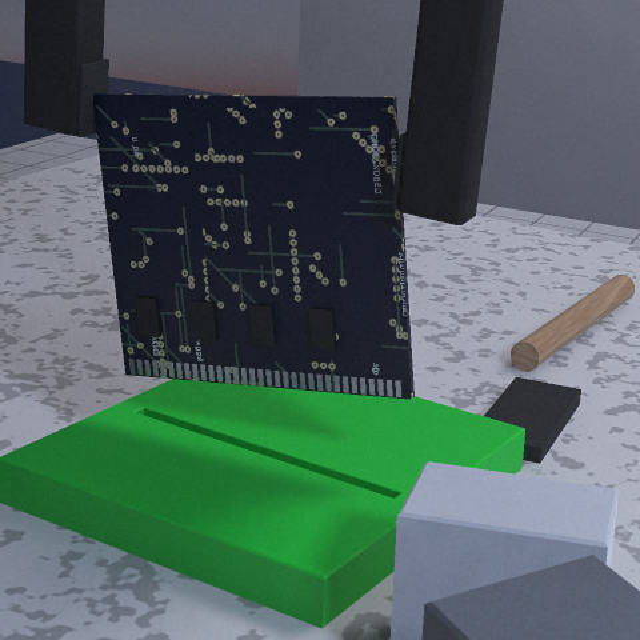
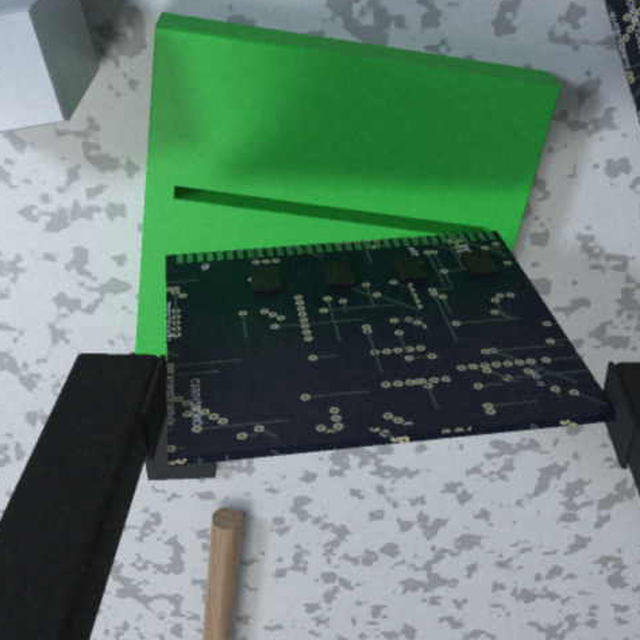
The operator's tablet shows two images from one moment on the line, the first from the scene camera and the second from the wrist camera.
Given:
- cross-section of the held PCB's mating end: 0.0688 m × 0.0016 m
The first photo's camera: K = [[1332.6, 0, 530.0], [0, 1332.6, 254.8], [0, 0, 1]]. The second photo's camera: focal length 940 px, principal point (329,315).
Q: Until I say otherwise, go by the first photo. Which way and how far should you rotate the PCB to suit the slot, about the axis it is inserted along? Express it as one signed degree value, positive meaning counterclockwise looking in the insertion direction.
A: -9°
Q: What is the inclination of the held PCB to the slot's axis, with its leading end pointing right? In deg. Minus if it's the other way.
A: 6
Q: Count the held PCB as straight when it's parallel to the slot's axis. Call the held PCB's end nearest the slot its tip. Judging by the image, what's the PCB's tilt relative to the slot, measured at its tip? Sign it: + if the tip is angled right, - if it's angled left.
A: 6°
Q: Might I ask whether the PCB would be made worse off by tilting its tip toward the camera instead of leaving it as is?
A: Yes
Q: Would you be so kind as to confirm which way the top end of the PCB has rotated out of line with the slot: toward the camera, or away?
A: Away
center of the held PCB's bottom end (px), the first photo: (265,385)
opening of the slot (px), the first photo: (262,450)
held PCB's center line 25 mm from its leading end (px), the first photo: (254,274)
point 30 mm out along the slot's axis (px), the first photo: (265,321)
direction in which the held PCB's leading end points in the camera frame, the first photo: [0.03, 0.97, 0.26]
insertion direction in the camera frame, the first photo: [-0.08, 0.95, 0.30]
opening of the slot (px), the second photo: (334,213)
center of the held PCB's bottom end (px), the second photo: (334,245)
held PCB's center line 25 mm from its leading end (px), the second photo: (356,309)
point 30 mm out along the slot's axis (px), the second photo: (339,281)
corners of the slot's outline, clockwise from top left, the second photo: (175,186), (490,228), (487,240), (174,198)
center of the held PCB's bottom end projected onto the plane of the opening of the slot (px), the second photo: (332,212)
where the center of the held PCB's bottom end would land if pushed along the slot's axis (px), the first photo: (263,451)
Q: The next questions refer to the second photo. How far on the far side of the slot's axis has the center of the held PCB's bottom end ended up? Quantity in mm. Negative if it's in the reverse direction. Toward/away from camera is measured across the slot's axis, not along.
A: 0
